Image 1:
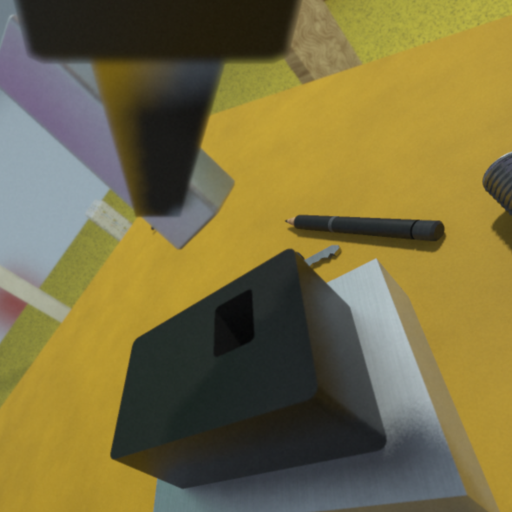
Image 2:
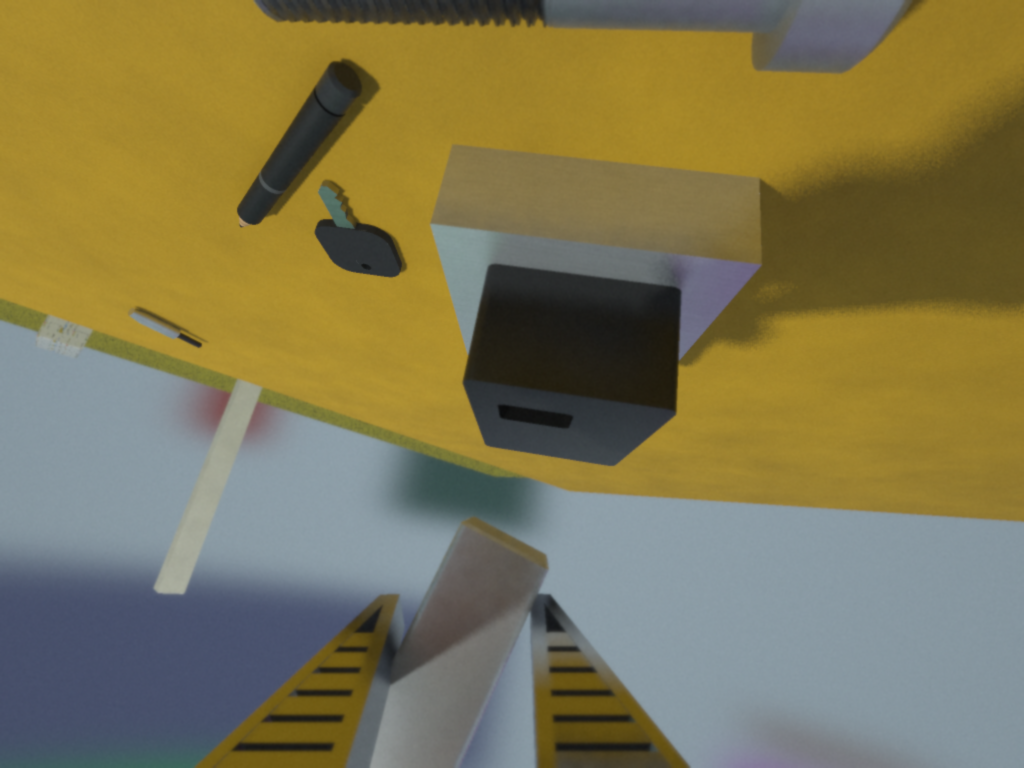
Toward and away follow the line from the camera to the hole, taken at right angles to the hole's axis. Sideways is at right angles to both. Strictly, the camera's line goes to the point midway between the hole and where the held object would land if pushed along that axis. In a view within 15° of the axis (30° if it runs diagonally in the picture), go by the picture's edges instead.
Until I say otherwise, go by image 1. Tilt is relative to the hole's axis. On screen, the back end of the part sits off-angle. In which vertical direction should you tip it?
Down
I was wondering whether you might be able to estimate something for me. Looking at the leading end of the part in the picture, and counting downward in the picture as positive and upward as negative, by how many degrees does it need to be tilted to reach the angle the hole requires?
-2.5°
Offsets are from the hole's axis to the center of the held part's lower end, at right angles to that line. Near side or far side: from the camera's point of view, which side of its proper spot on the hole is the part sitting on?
Near side
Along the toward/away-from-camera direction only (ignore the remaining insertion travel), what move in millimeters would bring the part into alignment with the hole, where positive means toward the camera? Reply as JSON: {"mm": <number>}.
{"mm": -10}
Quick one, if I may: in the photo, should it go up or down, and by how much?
Down, 18 mm
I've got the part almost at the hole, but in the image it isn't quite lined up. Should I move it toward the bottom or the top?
bottom
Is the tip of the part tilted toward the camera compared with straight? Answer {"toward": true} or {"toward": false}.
{"toward": true}
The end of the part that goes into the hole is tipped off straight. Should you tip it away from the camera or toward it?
away
